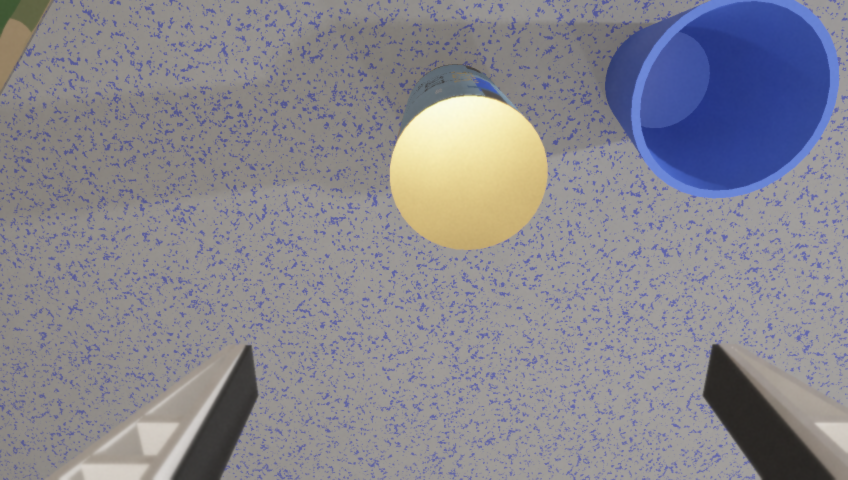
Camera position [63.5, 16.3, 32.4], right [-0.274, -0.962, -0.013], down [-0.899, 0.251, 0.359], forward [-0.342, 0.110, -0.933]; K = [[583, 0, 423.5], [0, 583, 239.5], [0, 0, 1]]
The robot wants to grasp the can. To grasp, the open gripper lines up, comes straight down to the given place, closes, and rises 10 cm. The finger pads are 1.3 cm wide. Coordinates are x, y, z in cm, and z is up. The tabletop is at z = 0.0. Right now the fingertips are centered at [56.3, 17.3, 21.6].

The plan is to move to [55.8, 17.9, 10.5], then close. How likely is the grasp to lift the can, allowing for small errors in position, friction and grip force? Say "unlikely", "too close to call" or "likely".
unlikely

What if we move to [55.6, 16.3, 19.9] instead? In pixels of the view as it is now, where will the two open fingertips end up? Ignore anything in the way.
[320, 347] and [718, 346]

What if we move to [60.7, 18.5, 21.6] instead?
[111, 199] and [614, 196]

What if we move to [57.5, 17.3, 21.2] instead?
[240, 311] and [691, 310]
